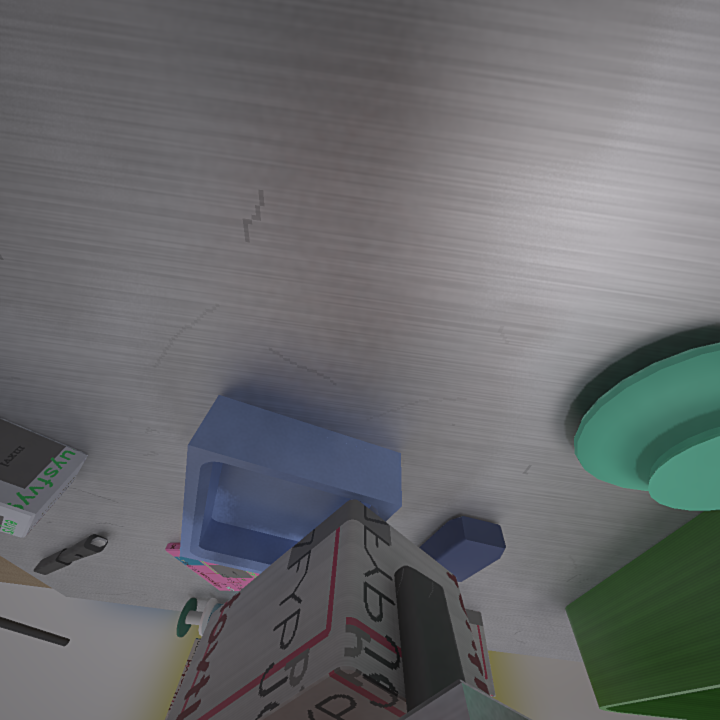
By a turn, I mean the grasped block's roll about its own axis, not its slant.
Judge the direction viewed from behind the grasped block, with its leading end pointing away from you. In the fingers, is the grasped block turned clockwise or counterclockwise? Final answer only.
Clockwise
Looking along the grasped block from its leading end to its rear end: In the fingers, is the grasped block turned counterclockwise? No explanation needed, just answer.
Yes
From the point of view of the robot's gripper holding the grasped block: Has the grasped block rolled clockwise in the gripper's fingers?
Yes
